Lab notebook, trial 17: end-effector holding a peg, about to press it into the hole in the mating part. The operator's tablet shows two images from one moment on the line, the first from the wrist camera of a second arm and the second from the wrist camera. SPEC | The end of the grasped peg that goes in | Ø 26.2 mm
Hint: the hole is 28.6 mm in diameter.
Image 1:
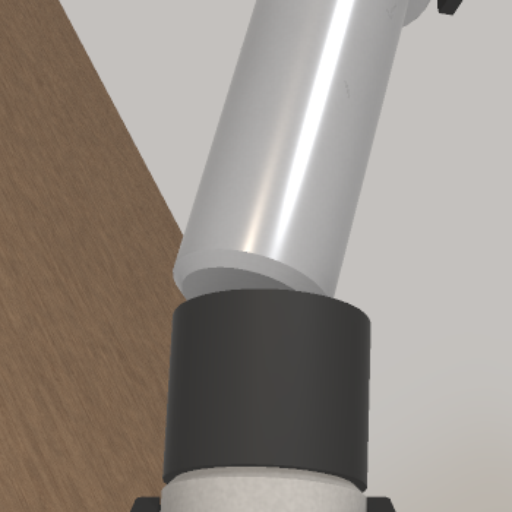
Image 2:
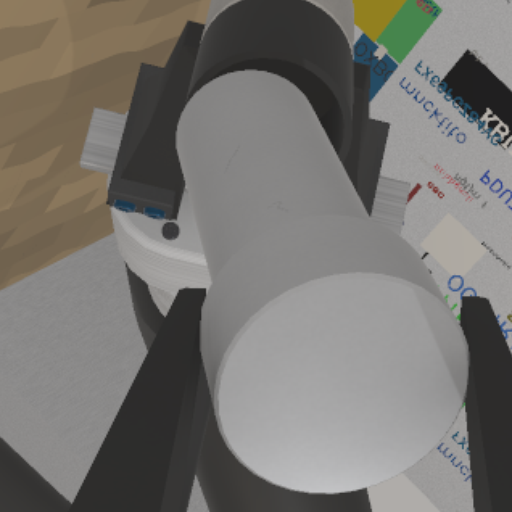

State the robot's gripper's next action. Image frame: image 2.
Swing the peg's rear end 12.0 degrees left and 7.0 degrees away from the camera, pivoting on its tip. Move the peg 4 mm right. Then push it straight in.
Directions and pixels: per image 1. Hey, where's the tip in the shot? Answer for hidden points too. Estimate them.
(248, 303)
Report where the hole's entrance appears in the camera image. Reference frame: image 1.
(271, 322)
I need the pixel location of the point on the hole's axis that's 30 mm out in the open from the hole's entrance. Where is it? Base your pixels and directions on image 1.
(279, 150)
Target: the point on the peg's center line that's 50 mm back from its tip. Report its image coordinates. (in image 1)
(318, 55)
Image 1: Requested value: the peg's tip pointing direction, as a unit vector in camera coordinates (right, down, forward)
[-0.23, 0.91, -0.35]
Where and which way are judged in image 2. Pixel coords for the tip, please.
(245, 133)
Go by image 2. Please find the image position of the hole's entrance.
(267, 128)
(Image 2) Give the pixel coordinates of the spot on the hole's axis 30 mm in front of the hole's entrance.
(257, 211)
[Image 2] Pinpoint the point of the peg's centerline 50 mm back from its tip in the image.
(294, 259)
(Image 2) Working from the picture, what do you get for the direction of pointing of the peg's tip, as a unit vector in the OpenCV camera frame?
[-0.22, -0.45, 0.87]
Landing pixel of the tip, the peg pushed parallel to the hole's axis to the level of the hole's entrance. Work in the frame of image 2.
(246, 126)
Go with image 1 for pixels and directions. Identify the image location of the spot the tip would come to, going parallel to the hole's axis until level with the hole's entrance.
(247, 320)
